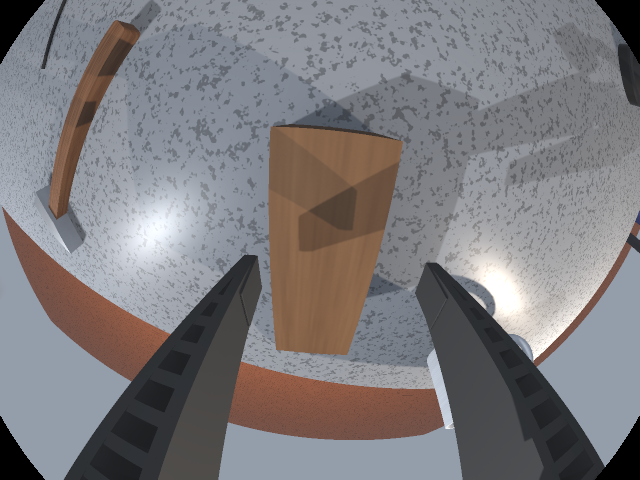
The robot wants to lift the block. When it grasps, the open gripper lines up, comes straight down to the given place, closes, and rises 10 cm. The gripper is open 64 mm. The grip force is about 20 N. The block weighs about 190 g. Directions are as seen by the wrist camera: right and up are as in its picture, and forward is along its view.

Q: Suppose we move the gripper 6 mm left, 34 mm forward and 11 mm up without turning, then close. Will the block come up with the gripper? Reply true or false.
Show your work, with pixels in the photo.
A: Open fingertips: (265, 243) and (384, 249)
Their height above the table: 30 mm
Way in: clear.
The fingers overlap it by 20 mm from their tips.
Width at the pads: 48 mm
Once gripped, the pads press on it head-on.
Weight: about 190 g
Center of mass: (321, 250), 6 mm horizontally from the middle of where it's gripped
The pads can hold that.
Answer: true

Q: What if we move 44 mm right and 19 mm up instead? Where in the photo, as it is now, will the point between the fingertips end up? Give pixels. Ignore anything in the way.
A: (446, 227)

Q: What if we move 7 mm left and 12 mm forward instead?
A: (324, 272)

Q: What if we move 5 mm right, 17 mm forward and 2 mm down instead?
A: (350, 276)

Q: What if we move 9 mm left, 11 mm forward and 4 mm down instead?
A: (320, 283)

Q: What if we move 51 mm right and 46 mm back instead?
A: (542, 292)

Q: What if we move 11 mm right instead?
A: (371, 276)

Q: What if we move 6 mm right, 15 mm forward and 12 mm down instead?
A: (352, 296)

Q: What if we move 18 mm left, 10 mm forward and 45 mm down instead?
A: (299, 366)
